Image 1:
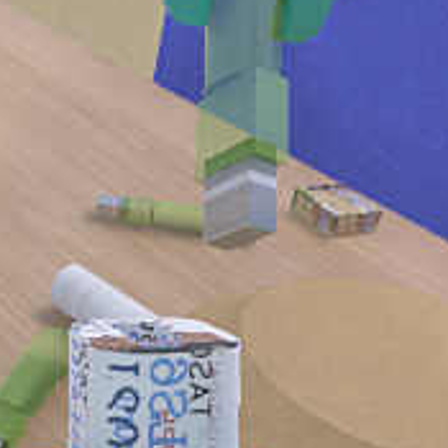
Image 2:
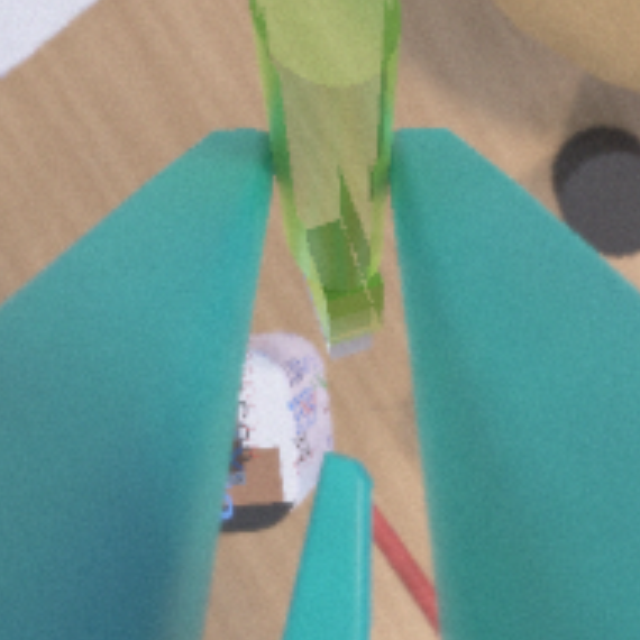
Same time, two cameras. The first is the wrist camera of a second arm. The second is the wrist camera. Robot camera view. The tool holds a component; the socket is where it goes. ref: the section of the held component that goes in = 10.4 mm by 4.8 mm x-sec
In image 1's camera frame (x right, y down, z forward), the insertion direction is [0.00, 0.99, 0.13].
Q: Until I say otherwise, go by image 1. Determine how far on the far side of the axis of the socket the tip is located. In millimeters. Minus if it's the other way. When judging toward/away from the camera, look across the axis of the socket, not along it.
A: +19.0
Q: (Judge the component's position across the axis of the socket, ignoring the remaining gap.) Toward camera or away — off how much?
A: 19.0 mm away from the camera.
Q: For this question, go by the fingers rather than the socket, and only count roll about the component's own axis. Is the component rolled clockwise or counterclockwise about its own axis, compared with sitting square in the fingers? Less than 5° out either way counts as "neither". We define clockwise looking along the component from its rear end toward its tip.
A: counterclockwise
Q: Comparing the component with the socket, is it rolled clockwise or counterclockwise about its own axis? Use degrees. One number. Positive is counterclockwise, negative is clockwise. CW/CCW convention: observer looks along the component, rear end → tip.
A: +14
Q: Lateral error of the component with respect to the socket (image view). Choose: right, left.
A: Right
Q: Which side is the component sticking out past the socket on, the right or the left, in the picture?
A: right
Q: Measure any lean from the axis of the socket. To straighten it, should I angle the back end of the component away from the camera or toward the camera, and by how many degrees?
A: Toward the camera, 25 degrees
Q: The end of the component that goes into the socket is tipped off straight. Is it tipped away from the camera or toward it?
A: toward
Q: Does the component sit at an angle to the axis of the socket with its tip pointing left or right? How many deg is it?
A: left, 1°
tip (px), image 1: [238, 238]
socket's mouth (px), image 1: [146, 331]
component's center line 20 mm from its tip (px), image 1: [241, 109]
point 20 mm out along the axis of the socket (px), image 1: [148, 168]
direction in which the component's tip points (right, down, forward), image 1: [-0.07, 0.95, -0.30]
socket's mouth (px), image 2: [216, 434]
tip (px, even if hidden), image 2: [336, 312]
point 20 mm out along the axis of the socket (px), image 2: [172, 460]
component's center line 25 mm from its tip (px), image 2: [332, 222]
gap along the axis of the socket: 9.9 mm
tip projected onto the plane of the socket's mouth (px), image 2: [348, 308]
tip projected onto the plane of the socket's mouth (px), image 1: [236, 308]
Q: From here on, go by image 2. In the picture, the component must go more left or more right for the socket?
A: More left
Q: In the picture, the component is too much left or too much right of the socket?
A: Too much right
